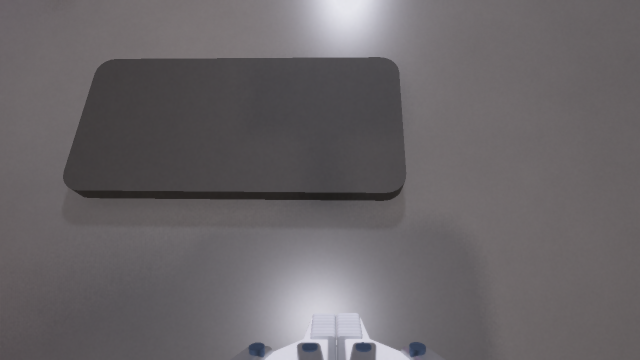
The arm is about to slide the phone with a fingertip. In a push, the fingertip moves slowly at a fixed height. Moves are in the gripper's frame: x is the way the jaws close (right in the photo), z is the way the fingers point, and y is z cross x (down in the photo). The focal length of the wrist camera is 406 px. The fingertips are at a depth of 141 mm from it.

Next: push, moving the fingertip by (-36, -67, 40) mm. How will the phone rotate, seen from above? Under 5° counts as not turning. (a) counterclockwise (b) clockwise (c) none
c

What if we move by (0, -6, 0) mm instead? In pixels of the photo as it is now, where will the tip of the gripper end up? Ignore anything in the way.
(336, 319)

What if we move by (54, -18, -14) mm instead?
(514, 300)

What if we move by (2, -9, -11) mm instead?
(341, 326)

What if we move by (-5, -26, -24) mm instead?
(316, 292)
